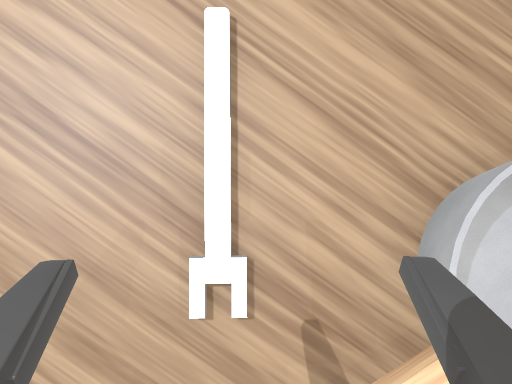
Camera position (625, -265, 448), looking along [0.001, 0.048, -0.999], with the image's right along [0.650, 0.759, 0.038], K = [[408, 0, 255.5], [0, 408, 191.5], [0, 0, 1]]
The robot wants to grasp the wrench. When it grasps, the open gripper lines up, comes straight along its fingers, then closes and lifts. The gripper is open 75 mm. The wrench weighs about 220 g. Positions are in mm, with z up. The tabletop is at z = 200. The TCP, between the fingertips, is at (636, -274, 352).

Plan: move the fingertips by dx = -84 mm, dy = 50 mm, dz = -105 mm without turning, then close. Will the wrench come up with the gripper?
No.

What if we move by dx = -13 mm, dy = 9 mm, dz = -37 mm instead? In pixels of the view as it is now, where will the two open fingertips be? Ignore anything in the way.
(118, 199) and (349, 198)
